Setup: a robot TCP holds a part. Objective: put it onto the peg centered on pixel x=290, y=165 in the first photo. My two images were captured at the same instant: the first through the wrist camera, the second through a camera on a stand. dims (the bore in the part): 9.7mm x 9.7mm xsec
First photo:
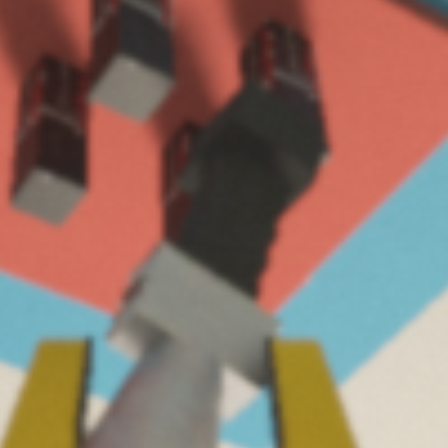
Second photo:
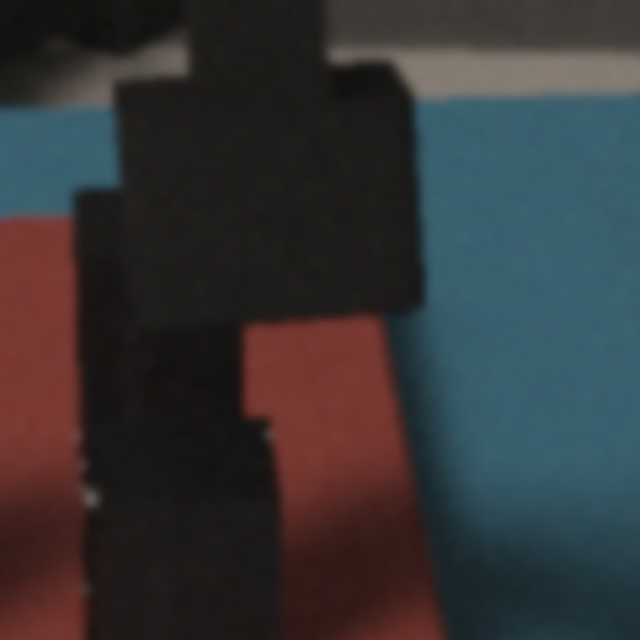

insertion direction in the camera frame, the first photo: [-0.03, -0.72, 0.69]
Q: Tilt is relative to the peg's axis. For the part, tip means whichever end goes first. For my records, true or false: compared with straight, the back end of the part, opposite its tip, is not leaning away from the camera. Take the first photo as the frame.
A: True
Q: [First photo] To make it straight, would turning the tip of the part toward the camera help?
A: Yes
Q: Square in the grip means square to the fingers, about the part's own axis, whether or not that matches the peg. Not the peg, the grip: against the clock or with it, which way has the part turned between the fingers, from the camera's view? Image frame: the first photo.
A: with
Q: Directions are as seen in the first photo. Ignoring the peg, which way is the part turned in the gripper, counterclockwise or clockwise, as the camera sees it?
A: It's turned clockwise in the gripper.
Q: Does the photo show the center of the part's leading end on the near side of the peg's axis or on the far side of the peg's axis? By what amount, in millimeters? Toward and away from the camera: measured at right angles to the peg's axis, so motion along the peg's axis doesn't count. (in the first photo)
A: near side, 10.2 mm
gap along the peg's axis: 4.4 mm
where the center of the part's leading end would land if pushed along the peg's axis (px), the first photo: [258, 118]
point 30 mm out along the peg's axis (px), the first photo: [308, 308]
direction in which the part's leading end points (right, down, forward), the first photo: [0.23, -0.63, 0.74]
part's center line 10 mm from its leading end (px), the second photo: [261, 109]
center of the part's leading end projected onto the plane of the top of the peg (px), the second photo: [274, 373]
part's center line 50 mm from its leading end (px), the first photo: [183, 367]
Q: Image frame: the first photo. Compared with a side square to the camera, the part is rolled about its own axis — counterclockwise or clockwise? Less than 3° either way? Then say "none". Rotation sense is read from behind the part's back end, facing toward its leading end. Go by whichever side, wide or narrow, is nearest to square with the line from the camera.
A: clockwise
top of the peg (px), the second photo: [187, 459]
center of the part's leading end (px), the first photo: [261, 137]
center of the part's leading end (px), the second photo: [274, 298]
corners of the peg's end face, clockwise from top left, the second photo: [93, 420], [269, 415], [283, 499], [101, 506]
